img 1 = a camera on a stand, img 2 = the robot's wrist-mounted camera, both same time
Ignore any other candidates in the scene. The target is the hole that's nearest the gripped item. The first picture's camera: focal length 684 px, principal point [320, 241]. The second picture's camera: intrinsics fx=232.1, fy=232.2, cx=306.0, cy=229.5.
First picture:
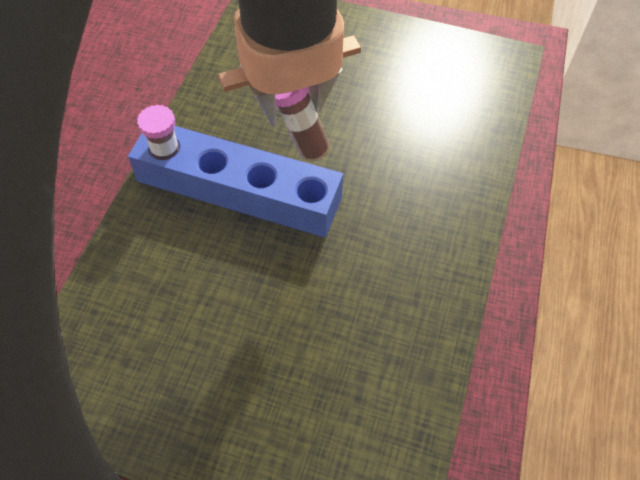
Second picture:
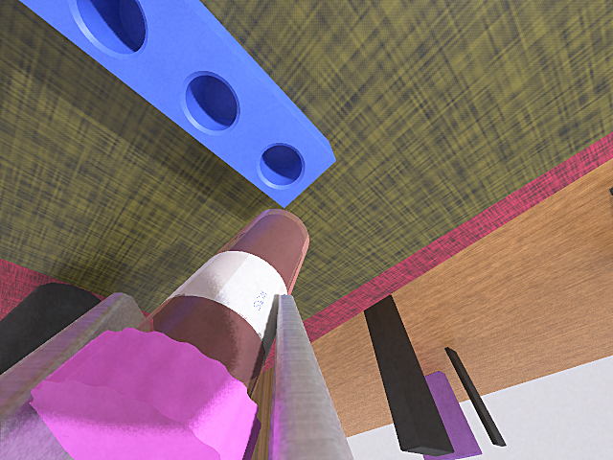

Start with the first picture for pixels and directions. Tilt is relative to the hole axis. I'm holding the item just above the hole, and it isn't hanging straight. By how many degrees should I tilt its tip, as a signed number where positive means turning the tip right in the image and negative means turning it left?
-17°
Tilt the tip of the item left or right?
Left
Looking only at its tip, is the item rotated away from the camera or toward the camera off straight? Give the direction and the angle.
Toward the camera, 7°
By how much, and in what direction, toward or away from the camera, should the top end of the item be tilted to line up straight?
7° toward the camera
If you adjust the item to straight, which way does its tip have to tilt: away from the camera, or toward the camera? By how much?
Away from the camera, 7 degrees
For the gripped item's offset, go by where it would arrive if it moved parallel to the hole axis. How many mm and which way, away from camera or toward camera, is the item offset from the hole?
3.9 mm toward the camera.
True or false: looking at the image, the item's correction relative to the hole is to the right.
False
